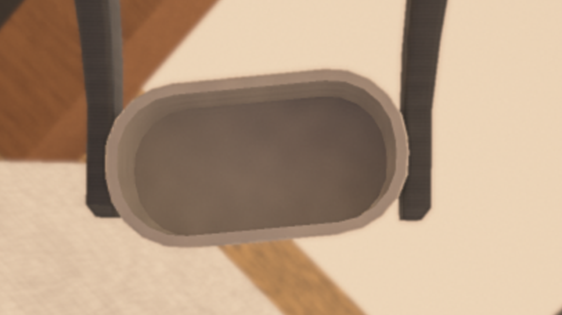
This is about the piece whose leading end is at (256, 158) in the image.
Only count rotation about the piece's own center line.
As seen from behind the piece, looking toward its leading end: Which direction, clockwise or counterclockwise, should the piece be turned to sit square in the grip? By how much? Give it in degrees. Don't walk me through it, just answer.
counterclockwise, 5.8°

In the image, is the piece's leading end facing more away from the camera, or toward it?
toward

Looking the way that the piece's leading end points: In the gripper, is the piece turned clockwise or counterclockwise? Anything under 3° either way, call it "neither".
clockwise

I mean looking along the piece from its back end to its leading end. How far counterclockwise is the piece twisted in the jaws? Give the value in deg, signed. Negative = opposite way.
-5.8

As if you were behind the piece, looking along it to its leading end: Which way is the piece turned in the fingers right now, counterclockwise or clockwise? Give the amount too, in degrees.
clockwise, 5.8°
